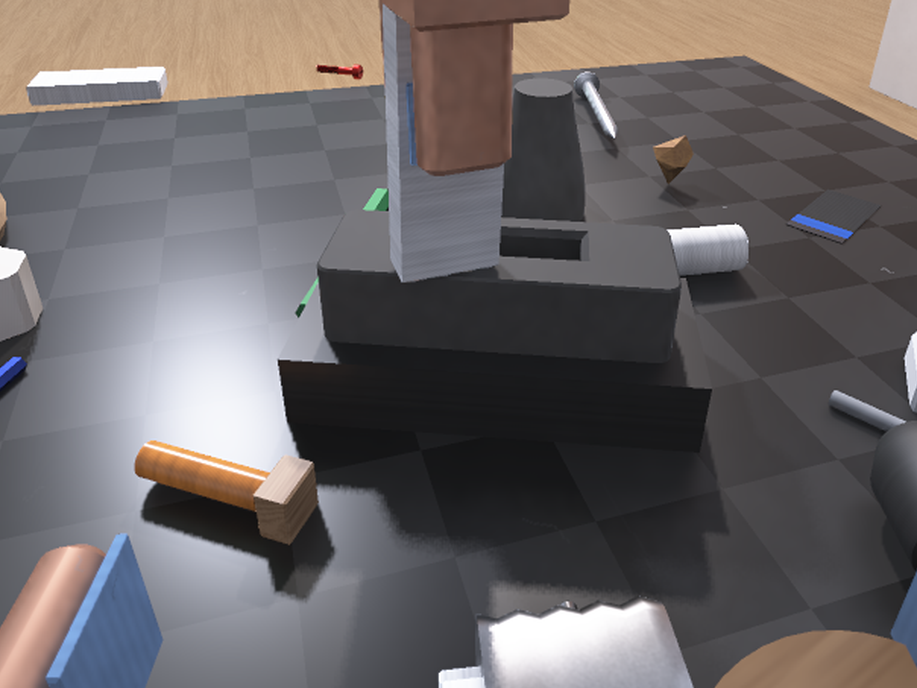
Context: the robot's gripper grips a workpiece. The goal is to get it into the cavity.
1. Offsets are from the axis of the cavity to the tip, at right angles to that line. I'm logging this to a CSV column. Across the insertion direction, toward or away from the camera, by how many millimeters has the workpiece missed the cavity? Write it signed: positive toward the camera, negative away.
11.6
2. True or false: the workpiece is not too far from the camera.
True
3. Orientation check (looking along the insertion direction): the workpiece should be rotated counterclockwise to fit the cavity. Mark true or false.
False
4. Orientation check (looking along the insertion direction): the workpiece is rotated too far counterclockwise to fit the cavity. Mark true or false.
True
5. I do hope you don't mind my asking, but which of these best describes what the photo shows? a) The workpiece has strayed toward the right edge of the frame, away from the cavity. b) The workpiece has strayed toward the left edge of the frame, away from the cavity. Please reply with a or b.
b
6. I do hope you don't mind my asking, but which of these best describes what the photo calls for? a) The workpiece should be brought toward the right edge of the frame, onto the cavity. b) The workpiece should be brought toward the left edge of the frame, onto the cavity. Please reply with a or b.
a
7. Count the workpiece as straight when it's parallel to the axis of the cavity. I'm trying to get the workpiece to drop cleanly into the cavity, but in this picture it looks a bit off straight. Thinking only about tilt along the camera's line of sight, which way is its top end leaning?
Toward the camera
